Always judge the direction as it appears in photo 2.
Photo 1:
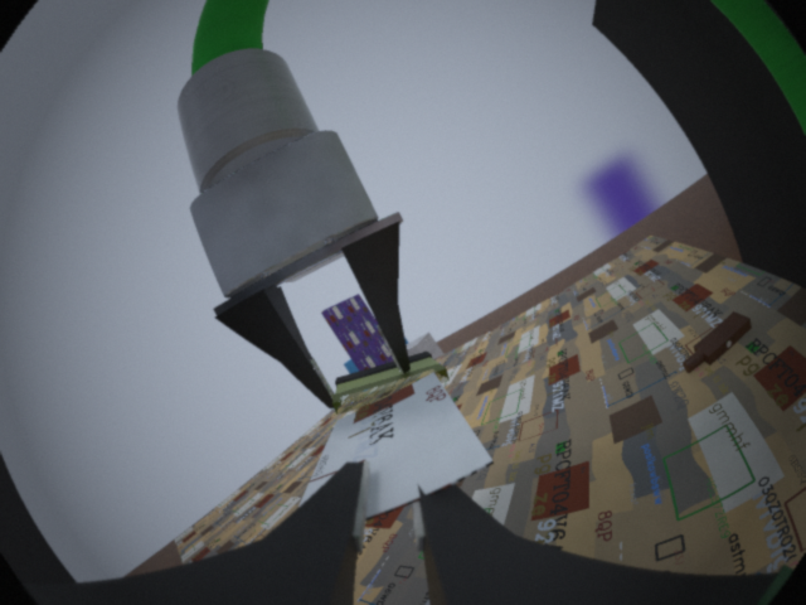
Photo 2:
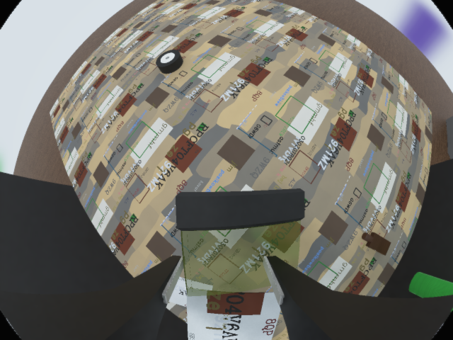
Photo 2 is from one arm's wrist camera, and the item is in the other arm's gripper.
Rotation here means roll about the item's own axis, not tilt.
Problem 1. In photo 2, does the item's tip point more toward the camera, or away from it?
Toward
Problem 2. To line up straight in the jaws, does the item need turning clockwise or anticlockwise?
Anticlockwise
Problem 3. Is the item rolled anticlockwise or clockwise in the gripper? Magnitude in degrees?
27° clockwise
